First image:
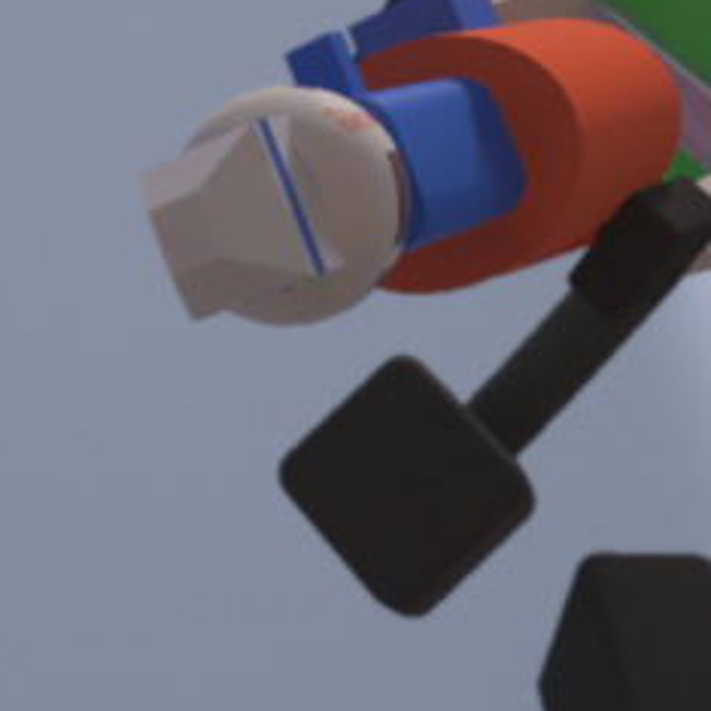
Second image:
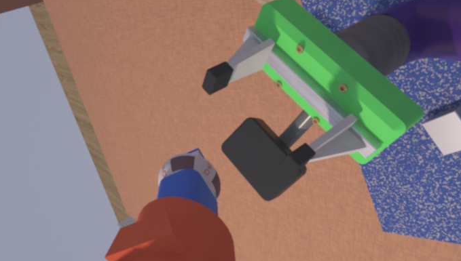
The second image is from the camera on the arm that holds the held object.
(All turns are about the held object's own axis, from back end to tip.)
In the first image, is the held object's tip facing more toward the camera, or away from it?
toward
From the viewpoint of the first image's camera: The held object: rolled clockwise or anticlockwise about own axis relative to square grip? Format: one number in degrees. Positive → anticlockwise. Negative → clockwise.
-29
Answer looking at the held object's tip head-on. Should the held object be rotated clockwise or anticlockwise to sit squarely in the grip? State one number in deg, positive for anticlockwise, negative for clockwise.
+29
